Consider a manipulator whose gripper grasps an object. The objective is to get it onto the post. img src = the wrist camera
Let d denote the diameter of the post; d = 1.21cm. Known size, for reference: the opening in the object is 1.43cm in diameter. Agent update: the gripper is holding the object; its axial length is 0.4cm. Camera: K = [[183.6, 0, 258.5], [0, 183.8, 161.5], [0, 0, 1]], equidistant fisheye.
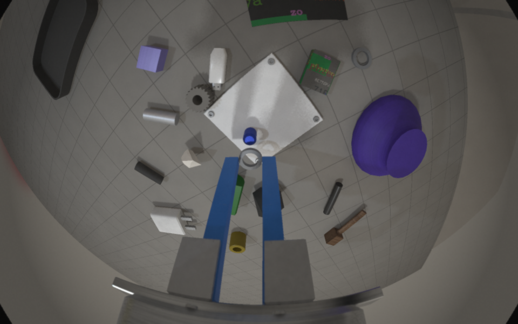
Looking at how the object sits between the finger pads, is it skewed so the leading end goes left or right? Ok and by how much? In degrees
Hard to tell from this view: somewhere between 26.0° left and 25.0° right. A closer look or another angle would help.
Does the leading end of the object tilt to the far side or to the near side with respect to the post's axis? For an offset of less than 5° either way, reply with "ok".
ok
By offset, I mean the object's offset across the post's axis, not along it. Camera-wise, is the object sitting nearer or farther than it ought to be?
farther
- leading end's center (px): (250, 157)
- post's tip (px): (249, 140)
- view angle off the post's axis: 26.1°
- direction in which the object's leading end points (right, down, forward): [0.01, -0.54, 0.84]
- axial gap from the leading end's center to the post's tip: 3.1 mm
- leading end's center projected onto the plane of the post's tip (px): (250, 156)
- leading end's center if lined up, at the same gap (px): (249, 141)
